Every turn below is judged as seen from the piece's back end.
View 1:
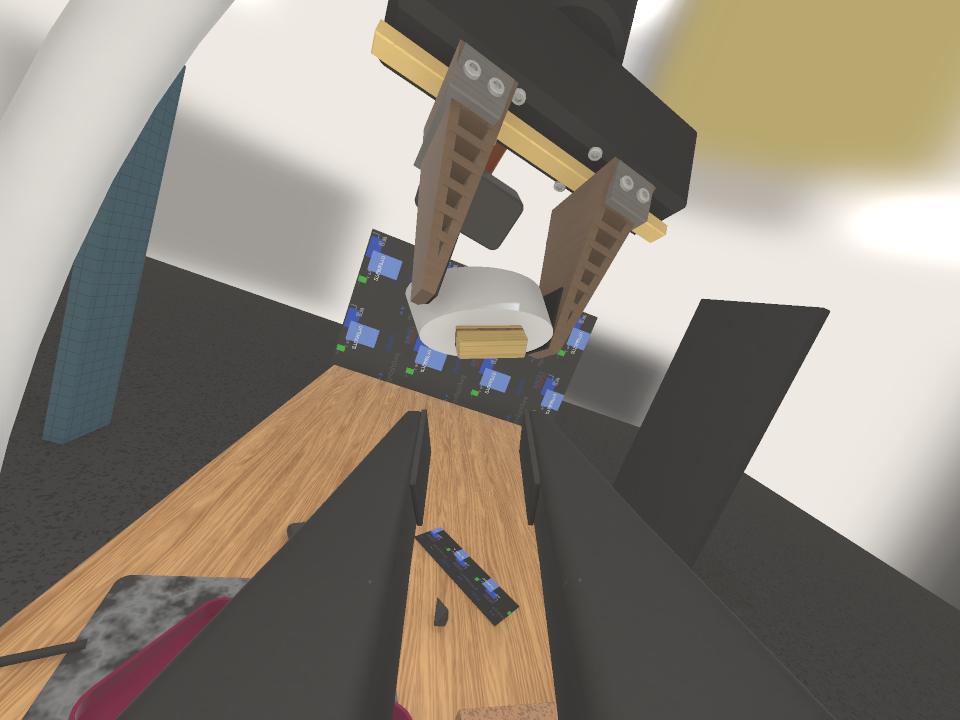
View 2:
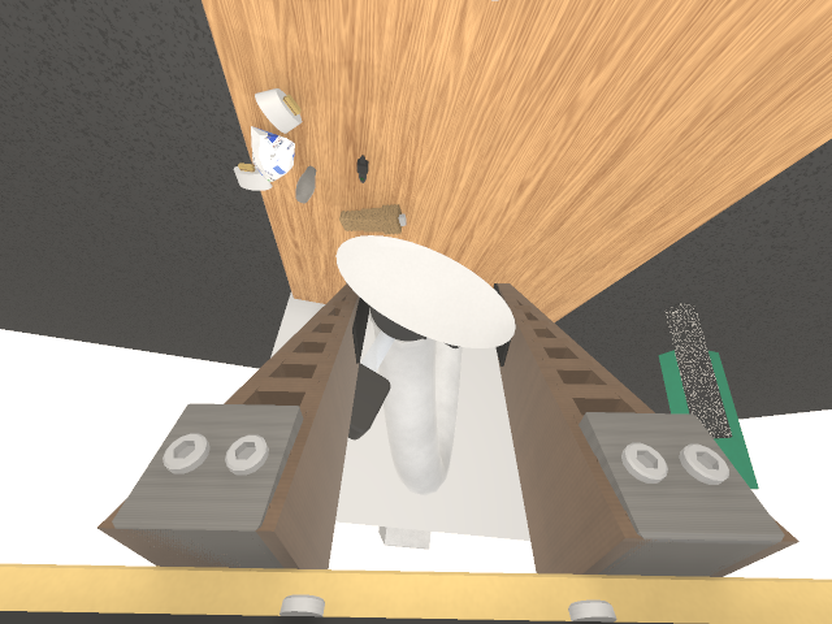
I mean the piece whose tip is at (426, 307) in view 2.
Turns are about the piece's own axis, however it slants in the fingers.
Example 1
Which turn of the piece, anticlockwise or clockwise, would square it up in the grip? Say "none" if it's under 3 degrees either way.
anticlockwise
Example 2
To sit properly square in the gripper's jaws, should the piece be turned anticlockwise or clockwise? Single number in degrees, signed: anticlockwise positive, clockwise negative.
26
